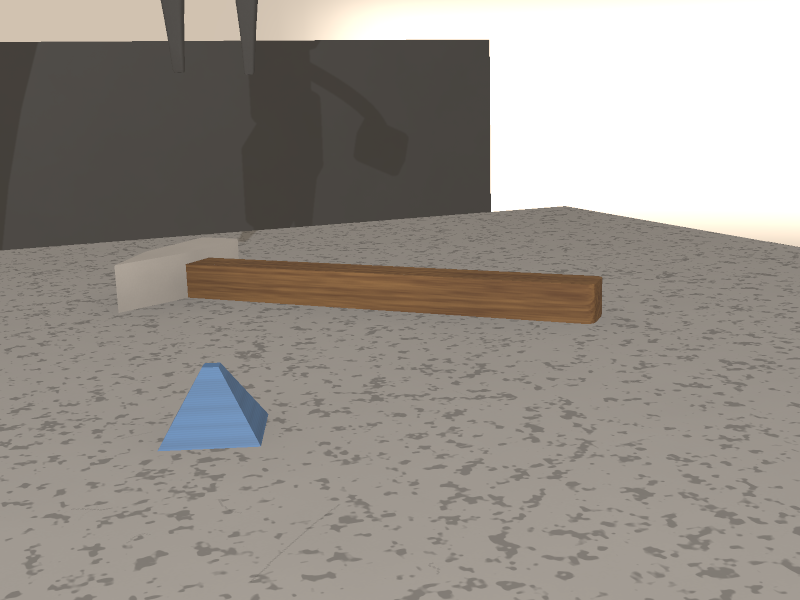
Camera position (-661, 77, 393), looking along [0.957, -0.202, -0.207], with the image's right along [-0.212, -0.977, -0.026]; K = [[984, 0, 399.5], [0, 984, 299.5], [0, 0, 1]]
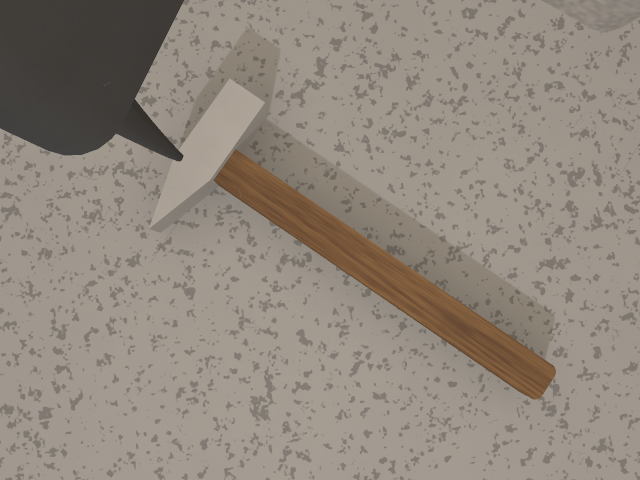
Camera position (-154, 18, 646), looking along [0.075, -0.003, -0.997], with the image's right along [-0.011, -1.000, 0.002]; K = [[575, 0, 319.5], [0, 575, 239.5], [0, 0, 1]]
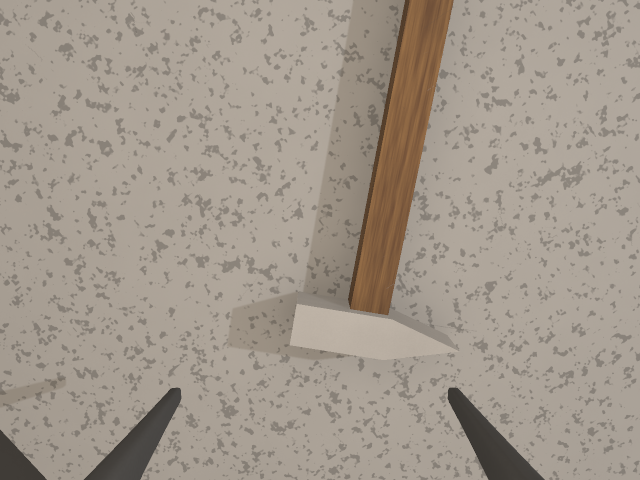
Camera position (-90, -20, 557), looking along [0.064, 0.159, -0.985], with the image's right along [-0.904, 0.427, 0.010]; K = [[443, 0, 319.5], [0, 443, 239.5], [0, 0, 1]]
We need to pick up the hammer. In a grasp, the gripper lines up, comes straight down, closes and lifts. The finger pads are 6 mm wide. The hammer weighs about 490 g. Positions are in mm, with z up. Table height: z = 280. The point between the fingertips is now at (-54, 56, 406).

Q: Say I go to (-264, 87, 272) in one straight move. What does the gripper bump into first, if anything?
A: The table
